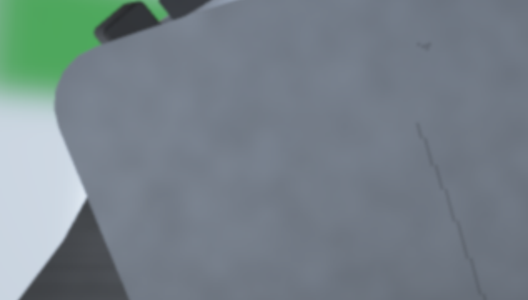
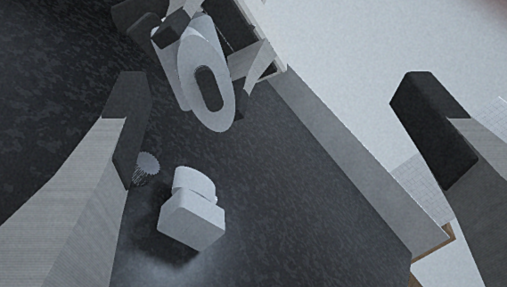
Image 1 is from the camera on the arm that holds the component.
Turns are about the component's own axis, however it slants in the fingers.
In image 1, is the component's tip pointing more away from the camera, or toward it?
away
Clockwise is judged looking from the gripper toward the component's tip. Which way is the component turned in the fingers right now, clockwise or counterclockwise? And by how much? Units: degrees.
counterclockwise, 18.0°
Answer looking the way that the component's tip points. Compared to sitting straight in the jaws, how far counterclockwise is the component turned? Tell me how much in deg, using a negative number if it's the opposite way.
18.0
